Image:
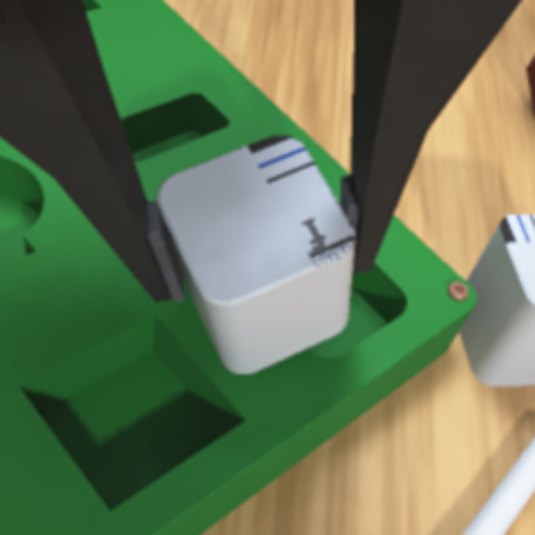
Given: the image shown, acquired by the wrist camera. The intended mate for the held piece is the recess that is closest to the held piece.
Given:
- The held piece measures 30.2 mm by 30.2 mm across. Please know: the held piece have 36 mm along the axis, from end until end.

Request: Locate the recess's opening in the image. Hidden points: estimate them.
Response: (327, 288)
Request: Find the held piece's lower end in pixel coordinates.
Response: (266, 298)
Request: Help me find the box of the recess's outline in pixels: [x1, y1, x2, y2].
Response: [234, 221, 417, 367]
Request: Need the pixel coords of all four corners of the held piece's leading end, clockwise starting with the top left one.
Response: (182, 273), (296, 224), (352, 324), (233, 380)
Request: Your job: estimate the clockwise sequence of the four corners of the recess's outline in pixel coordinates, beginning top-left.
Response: (234, 272), (331, 221), (417, 304), (323, 367)
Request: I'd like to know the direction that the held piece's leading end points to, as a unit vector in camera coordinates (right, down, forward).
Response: [-0.01, 0.43, 0.90]
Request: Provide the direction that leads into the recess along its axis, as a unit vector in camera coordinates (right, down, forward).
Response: [-0.21, 0.59, 0.78]
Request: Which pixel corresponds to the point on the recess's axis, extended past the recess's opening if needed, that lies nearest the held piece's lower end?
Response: (332, 276)
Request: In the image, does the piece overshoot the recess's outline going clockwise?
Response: Yes.
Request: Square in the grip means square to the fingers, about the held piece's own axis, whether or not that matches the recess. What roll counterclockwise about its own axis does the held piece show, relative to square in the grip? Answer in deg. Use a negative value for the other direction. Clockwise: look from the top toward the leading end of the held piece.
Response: 17
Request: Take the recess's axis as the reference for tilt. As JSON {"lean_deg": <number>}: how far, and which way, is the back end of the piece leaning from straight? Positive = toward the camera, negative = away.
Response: {"lean_deg": 14}
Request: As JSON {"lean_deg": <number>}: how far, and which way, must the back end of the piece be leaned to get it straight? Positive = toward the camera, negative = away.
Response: {"lean_deg": -14}
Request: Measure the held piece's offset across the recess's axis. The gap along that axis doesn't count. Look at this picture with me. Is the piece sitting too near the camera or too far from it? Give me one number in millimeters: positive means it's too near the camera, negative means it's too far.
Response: +12.3 mm
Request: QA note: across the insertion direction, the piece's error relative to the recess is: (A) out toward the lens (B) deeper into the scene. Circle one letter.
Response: A
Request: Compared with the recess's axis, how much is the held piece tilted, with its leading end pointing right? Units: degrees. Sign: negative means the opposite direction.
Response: 9
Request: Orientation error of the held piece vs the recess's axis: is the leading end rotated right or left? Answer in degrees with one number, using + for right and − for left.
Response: 9
